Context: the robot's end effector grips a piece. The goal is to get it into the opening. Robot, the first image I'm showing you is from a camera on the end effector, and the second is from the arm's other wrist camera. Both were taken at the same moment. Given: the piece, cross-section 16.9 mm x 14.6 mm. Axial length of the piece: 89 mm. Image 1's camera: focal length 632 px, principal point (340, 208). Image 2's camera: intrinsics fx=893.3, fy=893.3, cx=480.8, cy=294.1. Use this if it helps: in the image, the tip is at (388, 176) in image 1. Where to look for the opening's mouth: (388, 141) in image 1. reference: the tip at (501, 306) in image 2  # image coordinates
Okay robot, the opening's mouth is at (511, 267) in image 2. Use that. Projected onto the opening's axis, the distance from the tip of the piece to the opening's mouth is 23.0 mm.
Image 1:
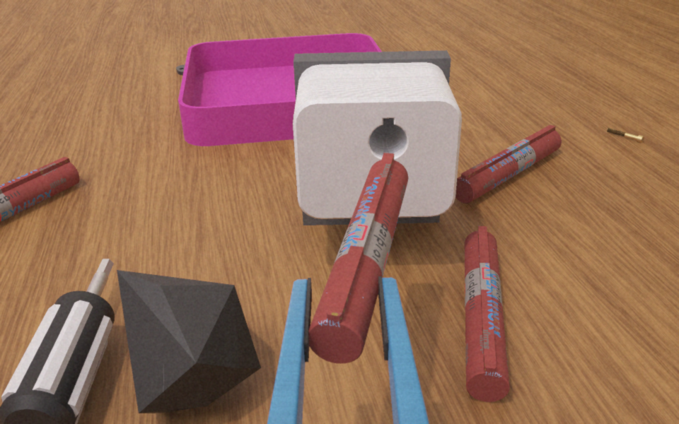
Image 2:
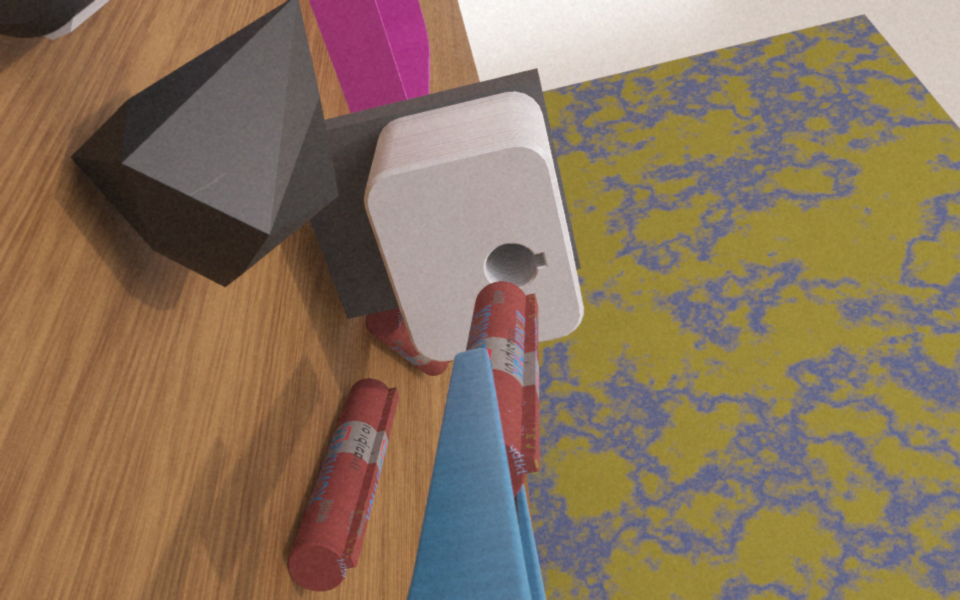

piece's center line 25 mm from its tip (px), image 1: (377, 211)
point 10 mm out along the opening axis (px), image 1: (390, 152)
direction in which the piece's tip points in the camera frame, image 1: [0.22, -0.51, 0.83]
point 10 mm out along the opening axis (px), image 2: (512, 284)
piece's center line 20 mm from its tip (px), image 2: (498, 332)
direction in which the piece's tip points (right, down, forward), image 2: [0.06, -0.31, 0.95]
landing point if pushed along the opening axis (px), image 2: (499, 265)
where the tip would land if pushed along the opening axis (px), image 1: (384, 149)

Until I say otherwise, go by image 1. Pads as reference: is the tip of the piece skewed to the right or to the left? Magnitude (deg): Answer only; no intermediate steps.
13° right

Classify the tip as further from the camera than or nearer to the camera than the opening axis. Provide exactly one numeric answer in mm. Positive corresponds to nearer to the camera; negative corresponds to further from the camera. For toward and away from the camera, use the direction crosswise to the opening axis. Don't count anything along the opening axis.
-3

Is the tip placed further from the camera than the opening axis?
yes

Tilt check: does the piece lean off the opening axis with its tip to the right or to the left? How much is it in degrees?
13° right

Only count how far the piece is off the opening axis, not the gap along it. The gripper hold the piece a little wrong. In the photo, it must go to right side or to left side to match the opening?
Right side

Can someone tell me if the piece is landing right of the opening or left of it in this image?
It's landing left of it.
